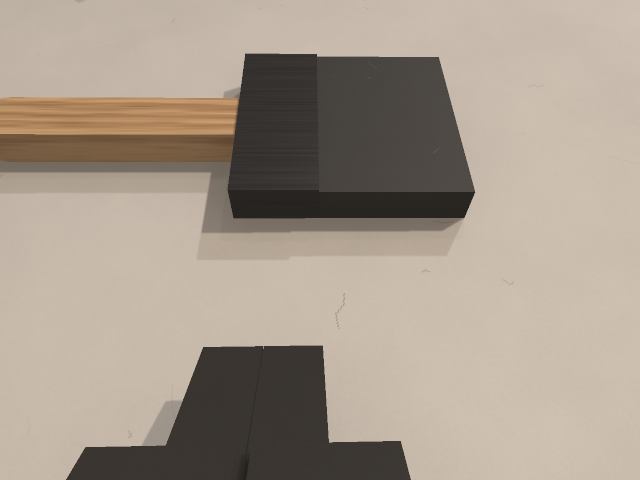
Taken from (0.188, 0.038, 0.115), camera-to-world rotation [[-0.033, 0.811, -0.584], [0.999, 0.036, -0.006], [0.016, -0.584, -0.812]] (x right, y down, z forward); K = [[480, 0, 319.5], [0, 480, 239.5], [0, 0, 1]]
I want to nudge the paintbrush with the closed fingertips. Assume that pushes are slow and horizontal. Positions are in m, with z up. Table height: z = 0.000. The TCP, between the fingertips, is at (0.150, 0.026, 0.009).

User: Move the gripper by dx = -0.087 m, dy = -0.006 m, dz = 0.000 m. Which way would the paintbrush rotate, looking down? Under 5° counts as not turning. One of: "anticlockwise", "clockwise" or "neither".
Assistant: neither

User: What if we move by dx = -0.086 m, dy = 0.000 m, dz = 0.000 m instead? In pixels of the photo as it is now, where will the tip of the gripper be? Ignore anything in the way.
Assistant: (290, 124)

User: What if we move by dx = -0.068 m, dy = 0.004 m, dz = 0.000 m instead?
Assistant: (299, 162)
